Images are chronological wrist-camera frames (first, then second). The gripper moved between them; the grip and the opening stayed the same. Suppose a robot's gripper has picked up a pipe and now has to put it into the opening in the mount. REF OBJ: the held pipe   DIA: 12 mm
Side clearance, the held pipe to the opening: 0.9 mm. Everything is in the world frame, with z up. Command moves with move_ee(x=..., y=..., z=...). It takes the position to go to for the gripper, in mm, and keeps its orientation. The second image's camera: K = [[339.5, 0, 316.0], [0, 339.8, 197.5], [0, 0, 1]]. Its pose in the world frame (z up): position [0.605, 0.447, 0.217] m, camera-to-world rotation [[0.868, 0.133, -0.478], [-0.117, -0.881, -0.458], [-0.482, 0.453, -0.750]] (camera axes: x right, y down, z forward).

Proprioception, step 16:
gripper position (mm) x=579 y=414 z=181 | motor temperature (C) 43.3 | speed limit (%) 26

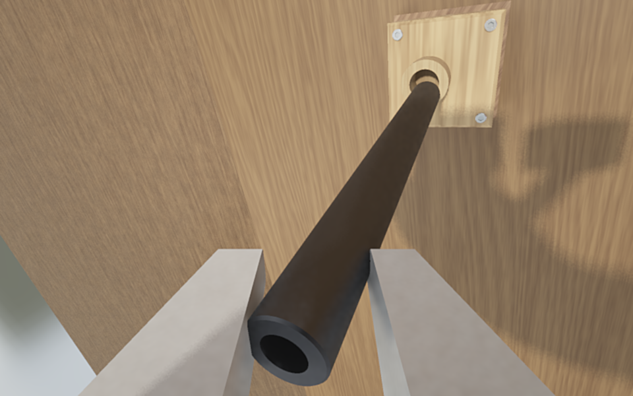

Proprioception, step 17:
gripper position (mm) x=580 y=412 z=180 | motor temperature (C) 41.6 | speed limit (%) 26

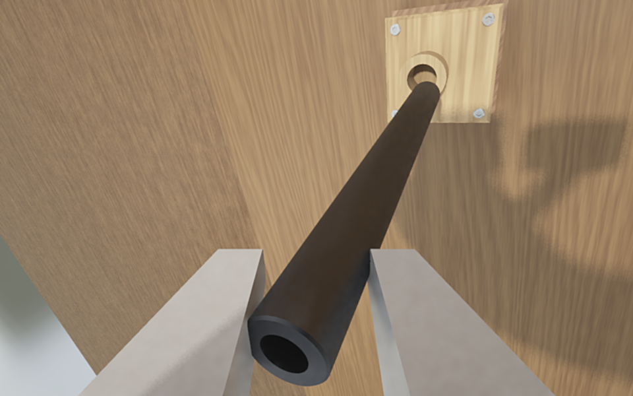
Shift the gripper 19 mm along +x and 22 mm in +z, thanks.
move_ee(x=599, y=412, z=202)

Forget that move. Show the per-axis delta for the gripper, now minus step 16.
x=1 y=-2 z=-1

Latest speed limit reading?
26%
